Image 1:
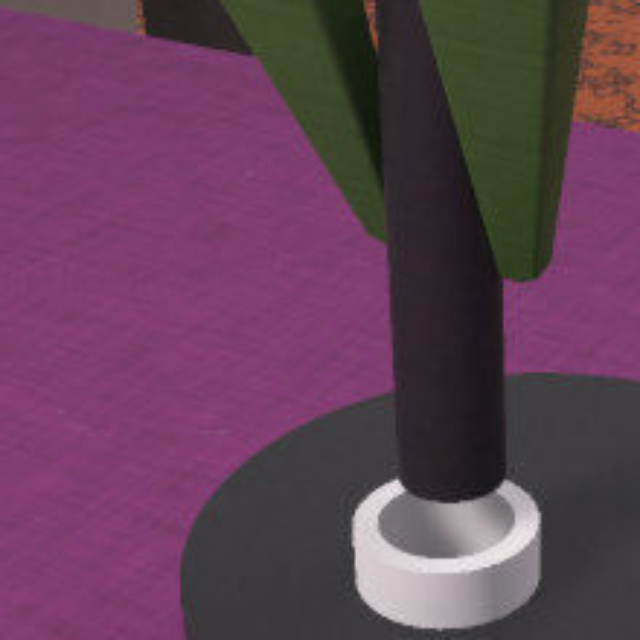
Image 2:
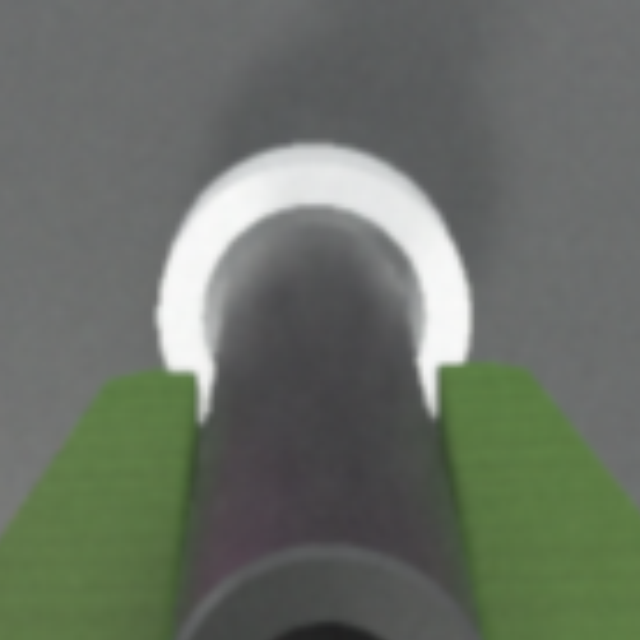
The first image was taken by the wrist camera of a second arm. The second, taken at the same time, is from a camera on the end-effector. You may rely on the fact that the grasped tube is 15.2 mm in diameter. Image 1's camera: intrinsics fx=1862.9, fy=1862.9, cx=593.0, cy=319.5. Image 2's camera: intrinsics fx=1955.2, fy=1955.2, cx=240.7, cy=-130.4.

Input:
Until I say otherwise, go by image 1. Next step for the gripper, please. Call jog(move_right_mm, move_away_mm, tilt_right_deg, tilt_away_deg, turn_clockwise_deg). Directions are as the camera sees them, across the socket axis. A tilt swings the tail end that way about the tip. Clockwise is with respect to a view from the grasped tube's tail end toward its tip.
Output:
jog(-1.1, -1.4, 0, 0, 0)
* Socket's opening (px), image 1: (446, 519)
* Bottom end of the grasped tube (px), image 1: (452, 473)
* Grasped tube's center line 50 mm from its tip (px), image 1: (441, 142)
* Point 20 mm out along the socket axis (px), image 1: (442, 396)
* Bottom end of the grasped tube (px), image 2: (314, 315)
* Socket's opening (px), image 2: (314, 317)
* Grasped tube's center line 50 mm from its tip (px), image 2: (322, 536)
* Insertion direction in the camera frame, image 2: [0.03, -0.02, 1.00]
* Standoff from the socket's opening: 0.0067 m
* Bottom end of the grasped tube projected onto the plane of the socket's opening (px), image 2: (313, 296)
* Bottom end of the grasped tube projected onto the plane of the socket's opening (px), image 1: (453, 513)
